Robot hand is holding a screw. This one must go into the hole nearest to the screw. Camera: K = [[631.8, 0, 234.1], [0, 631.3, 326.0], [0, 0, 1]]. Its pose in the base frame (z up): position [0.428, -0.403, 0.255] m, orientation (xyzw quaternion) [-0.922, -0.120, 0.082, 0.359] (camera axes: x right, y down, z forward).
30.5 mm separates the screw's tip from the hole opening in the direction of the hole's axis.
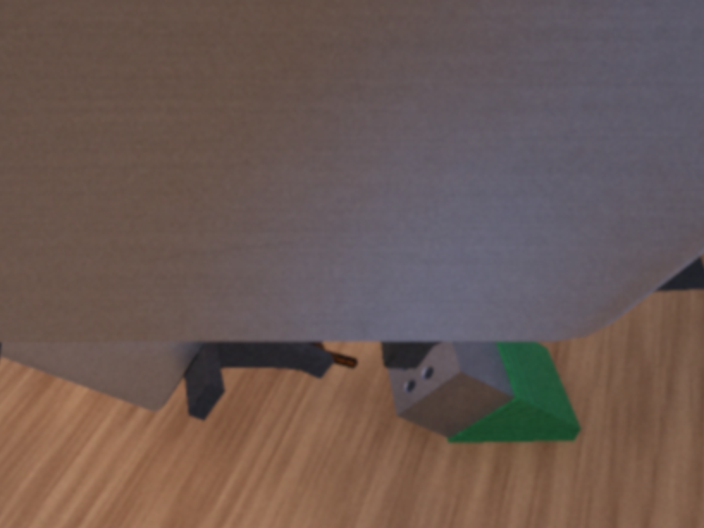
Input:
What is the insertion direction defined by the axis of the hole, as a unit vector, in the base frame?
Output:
[0.79, 0.21, -0.58]
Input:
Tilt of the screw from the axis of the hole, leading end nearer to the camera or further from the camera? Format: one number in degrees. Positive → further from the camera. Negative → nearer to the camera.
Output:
+8
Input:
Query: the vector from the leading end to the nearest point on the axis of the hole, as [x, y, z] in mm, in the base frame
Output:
[0.7, 0.3, 1.1]
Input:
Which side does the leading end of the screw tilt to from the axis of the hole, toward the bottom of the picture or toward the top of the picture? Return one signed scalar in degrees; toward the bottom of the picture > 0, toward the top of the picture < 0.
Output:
-7
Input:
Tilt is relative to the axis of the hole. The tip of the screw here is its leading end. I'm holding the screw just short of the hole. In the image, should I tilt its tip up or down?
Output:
Down
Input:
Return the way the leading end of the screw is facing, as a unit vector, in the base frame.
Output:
[0.73, 0.38, -0.57]
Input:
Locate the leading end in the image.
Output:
(354, 363)
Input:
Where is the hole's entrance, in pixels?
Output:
(409, 385)
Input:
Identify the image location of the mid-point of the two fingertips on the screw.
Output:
(320, 355)
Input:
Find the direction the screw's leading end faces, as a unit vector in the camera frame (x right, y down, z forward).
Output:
[0.84, 0.24, 0.49]
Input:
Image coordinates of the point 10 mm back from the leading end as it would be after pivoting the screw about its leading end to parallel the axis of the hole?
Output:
(335, 354)
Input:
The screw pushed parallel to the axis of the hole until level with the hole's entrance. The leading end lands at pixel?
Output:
(407, 387)
